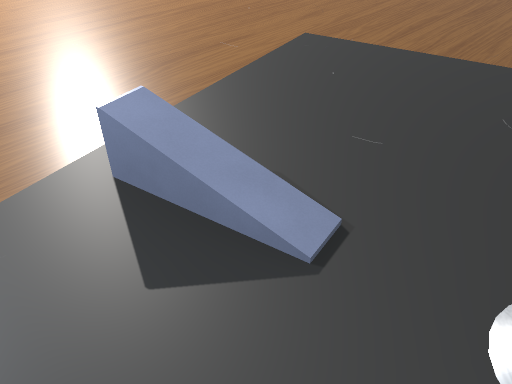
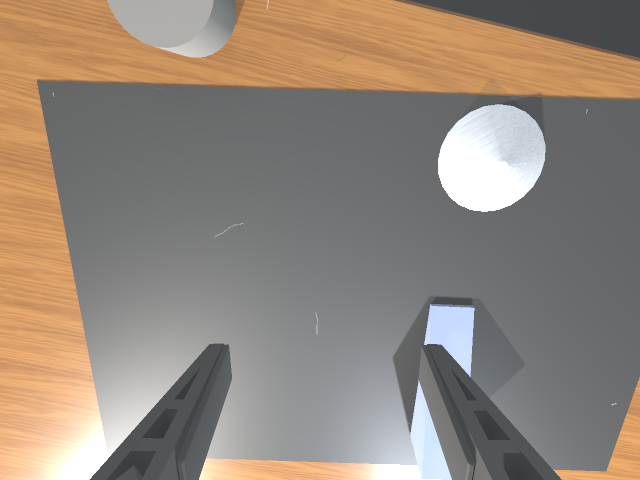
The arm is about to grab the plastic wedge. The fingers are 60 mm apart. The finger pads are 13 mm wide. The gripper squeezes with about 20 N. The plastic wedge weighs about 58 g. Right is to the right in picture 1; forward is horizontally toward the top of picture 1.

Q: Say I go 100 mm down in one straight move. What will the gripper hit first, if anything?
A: Nothing
